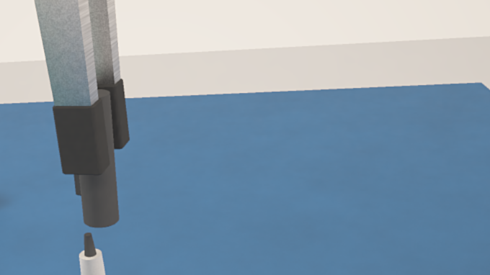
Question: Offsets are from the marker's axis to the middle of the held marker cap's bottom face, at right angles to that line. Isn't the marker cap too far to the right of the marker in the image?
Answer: Yes
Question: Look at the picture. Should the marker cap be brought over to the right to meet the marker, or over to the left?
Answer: left
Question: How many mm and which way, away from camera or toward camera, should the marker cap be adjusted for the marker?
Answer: 4 mm away from the camera.
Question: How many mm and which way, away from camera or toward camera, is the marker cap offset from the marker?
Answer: 4 mm toward the camera.
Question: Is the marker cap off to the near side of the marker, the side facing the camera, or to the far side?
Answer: near
